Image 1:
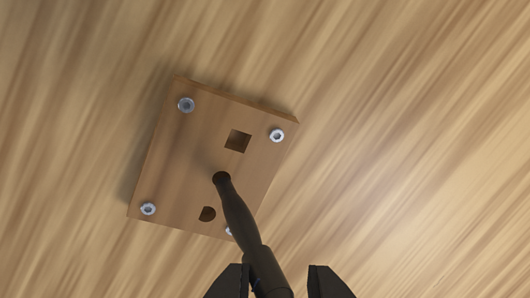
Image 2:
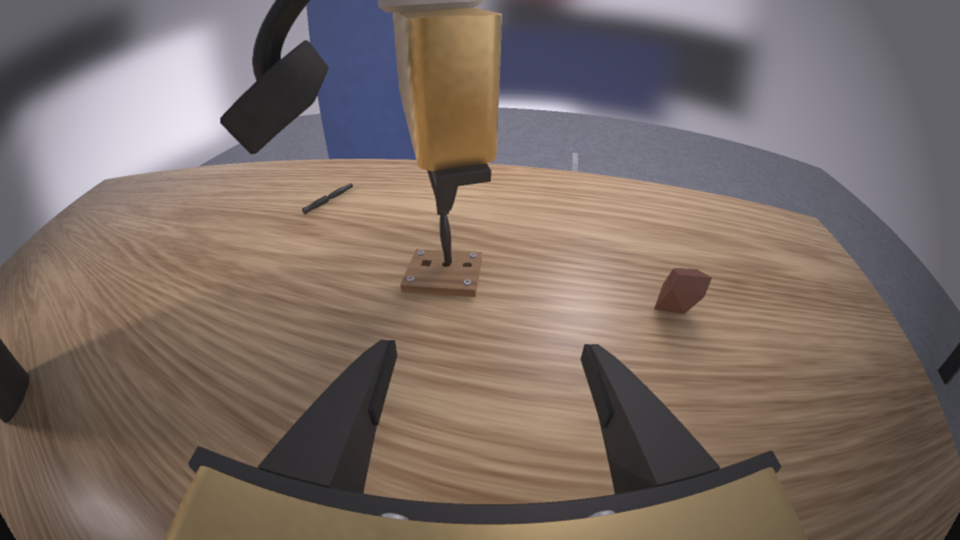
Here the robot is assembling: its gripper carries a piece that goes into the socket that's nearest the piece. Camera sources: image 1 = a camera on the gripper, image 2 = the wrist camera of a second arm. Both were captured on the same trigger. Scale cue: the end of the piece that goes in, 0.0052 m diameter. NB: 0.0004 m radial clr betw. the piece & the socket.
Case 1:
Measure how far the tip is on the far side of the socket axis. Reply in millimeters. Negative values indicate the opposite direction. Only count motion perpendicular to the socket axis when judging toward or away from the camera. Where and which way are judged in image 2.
+0.7
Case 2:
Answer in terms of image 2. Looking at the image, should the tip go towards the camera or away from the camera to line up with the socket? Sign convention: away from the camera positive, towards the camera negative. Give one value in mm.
-0.7
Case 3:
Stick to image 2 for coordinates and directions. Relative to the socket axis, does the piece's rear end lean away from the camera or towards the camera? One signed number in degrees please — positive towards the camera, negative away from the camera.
-10
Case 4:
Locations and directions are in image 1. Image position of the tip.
[223, 183]
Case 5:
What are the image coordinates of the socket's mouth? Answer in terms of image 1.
[221, 179]
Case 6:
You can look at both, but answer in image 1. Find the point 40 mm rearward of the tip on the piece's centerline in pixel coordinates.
[263, 271]
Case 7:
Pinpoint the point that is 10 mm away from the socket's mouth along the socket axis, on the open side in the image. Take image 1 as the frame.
[223, 196]
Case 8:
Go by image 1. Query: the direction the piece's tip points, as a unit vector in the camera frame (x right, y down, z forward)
[-0.32, -0.45, 0.83]
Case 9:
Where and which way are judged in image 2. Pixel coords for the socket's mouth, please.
[446, 264]
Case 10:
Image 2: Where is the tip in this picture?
[448, 262]
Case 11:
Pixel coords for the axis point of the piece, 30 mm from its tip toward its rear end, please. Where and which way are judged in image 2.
[444, 220]
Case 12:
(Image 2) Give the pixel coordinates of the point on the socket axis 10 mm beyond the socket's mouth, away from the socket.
[445, 251]
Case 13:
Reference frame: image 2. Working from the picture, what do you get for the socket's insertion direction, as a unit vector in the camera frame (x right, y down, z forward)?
[0.02, 0.81, 0.59]
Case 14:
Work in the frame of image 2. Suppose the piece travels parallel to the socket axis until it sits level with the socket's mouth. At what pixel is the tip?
[448, 263]
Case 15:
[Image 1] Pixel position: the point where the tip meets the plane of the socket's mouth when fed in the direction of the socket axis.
[223, 183]
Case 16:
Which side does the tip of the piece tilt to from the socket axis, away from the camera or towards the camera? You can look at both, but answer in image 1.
Towards
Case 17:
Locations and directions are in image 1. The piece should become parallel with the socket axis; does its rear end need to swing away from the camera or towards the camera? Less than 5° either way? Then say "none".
none
